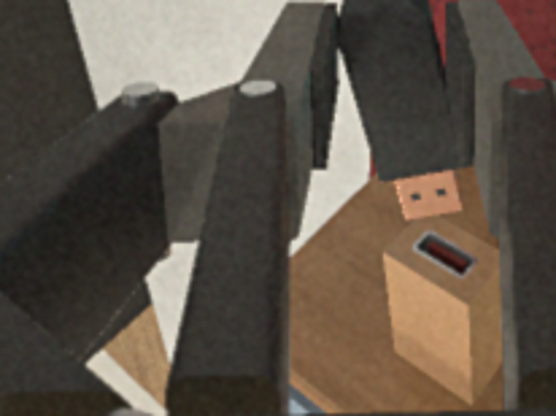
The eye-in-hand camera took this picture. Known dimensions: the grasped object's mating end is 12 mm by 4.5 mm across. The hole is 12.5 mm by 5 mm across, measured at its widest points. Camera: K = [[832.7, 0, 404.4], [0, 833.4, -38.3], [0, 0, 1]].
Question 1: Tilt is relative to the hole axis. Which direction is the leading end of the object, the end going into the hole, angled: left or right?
right
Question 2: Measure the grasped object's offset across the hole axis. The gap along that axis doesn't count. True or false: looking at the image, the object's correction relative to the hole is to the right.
True
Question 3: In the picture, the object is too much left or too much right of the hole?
Too much left
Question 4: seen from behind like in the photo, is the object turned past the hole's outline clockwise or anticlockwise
anticlockwise
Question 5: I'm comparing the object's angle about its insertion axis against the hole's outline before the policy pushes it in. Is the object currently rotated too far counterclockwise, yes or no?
Yes.
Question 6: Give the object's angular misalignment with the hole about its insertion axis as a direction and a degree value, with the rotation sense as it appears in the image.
anticlockwise 39 deg
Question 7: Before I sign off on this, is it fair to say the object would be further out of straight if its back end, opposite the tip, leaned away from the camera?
Yes
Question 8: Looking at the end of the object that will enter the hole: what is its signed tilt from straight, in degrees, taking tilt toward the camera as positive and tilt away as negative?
8°
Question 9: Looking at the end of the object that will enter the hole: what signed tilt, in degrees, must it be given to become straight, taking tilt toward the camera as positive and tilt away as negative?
-8°
